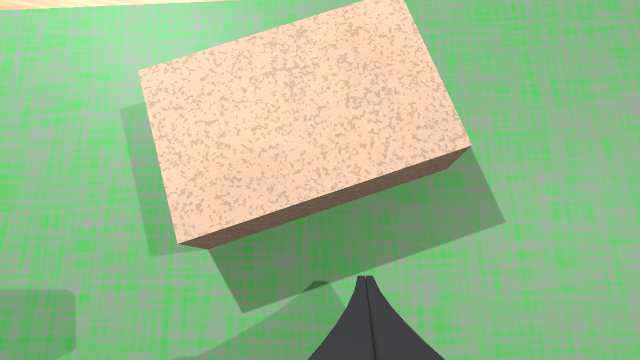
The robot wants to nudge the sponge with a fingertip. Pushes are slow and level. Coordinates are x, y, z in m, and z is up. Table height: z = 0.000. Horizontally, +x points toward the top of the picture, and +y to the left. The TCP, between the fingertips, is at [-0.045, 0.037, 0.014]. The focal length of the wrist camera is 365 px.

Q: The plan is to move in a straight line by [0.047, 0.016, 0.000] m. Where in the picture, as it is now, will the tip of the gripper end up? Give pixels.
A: [317, 162]

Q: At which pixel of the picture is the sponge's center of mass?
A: [300, 122]

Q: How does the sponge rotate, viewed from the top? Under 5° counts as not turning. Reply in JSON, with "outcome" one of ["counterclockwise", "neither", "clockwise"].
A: {"outcome": "neither"}
